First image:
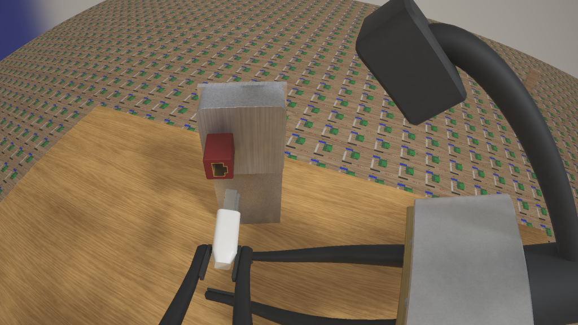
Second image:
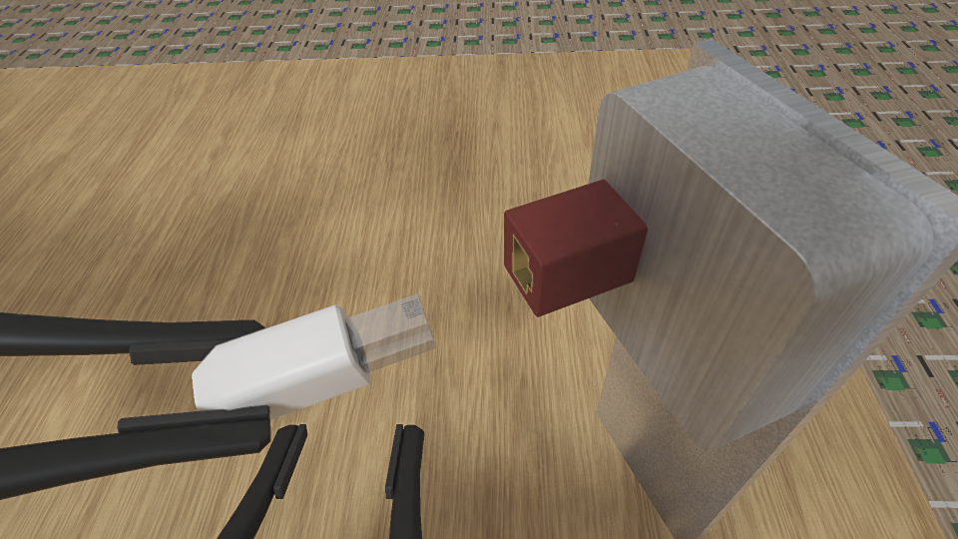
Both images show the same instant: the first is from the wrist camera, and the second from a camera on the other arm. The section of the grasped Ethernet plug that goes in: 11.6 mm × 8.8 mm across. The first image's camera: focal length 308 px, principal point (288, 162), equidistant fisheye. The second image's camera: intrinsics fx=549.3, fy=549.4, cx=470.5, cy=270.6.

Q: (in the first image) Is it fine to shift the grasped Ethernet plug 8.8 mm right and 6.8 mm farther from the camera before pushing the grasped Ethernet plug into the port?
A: Not yet. That move goes the wrong way. Tilt the grasped Ethernet plug's back end 4° right and 7° closer to the camera, pivoting on its leading end. Roll it 12° counterclockwise, as seen from its back end. Move the grasped Ethernet plug 8.8 mm left and 6.8 mm farther from the camera. Then push it straight in.
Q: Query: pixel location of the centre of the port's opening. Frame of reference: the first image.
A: (218, 169)
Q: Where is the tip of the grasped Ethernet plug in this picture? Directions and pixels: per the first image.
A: (230, 194)
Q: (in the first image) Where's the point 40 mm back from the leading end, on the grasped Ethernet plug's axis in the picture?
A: (223, 257)
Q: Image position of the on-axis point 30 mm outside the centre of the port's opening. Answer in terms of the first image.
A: (215, 206)
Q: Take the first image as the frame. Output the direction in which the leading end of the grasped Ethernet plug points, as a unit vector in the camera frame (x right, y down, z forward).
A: [0.00, -0.78, 0.62]
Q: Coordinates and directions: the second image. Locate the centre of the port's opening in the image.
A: (520, 265)
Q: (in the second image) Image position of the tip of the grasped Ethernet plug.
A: (427, 319)
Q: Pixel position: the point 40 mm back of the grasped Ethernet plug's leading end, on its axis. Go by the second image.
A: (233, 388)
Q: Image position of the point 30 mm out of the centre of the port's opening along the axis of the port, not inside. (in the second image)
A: (396, 308)
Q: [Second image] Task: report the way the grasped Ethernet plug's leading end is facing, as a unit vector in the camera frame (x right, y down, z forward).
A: [0.94, -0.33, 0.09]
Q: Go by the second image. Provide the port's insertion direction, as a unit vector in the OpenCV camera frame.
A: [0.92, -0.32, 0.22]
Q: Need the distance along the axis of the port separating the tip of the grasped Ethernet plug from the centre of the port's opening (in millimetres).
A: 25.5 mm
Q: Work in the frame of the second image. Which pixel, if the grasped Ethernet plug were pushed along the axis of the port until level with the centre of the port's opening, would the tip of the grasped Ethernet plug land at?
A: (540, 278)
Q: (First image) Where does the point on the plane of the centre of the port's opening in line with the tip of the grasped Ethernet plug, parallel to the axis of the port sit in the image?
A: (232, 163)
